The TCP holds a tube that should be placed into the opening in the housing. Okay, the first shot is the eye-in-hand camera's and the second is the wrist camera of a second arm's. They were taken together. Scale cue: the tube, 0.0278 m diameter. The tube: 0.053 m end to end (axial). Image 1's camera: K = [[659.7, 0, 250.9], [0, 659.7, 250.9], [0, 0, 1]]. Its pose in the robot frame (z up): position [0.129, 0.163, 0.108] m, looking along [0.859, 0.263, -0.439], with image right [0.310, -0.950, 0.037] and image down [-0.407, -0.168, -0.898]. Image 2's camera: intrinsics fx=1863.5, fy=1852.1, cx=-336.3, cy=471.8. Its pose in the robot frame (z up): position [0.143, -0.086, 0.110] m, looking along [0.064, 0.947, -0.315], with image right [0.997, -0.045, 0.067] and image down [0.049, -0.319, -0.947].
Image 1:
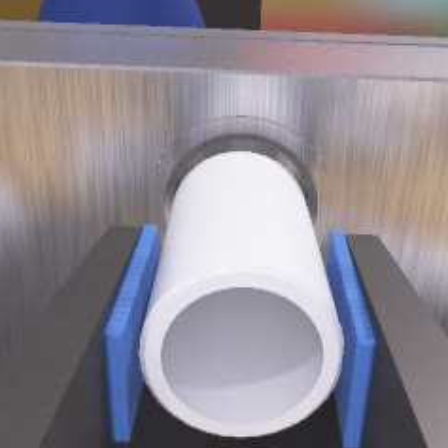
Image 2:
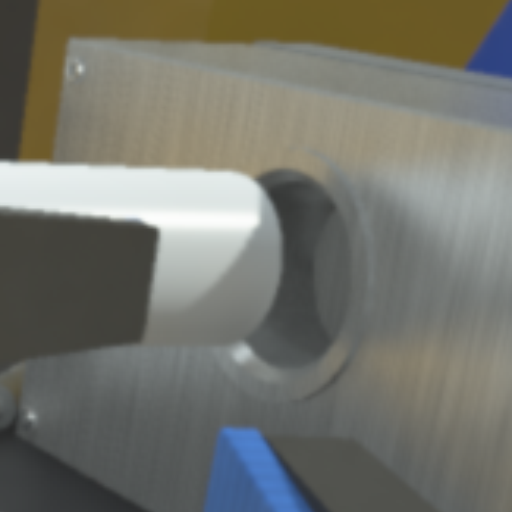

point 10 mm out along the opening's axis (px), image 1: (239, 226)
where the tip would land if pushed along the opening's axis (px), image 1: (240, 196)
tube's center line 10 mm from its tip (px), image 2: (170, 258)
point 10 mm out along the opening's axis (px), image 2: (226, 277)
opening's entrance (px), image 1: (240, 208)
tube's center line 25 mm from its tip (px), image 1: (240, 269)

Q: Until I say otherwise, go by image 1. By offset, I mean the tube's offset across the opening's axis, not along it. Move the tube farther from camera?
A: Yes

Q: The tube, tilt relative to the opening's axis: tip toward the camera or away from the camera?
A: away

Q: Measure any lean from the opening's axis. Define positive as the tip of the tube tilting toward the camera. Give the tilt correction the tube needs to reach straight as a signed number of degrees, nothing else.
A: 2
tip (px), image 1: (239, 216)
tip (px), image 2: (221, 259)
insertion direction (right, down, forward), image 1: [0.00, -0.44, 0.90]
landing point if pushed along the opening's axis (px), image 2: (280, 258)
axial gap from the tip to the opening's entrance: 11.4 mm
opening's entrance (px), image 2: (277, 276)
